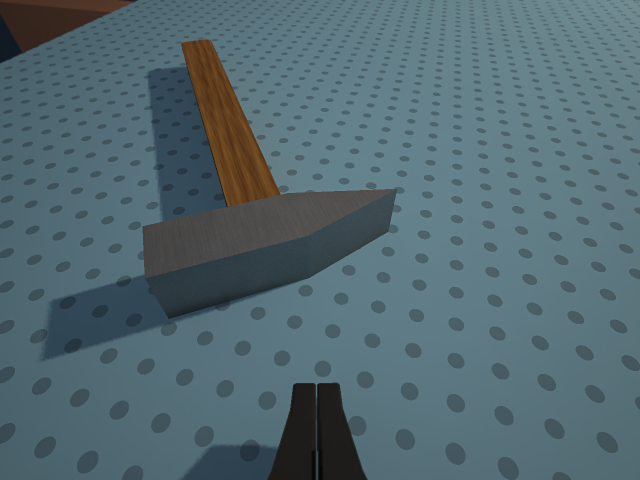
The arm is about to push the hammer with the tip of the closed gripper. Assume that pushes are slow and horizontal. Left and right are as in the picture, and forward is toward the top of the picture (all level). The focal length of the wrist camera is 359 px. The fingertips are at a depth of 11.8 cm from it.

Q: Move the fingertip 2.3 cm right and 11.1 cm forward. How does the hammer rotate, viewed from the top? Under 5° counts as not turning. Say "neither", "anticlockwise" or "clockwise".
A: anticlockwise

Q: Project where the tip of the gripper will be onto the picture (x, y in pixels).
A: (360, 191)
